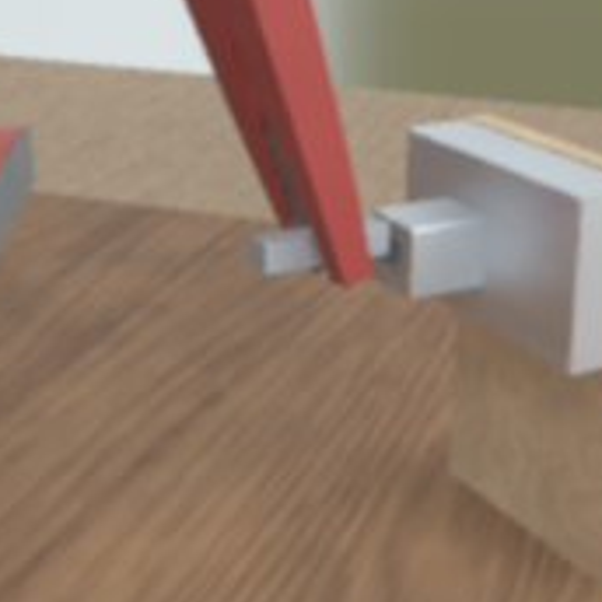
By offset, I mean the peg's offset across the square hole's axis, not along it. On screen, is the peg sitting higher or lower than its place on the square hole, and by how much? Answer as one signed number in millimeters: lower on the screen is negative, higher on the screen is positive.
+4.7 mm
